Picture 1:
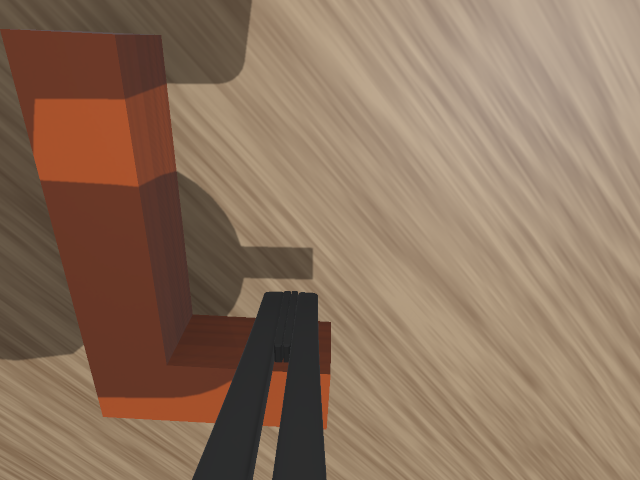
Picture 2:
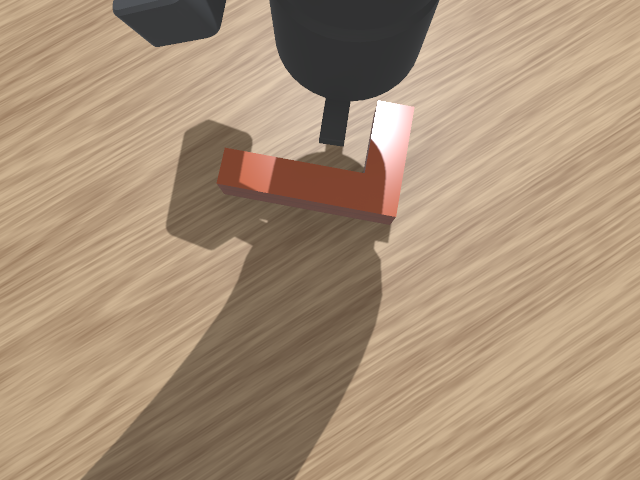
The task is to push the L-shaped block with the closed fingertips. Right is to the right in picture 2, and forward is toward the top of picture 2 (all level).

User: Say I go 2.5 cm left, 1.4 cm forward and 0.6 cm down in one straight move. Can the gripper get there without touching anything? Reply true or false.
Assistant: true
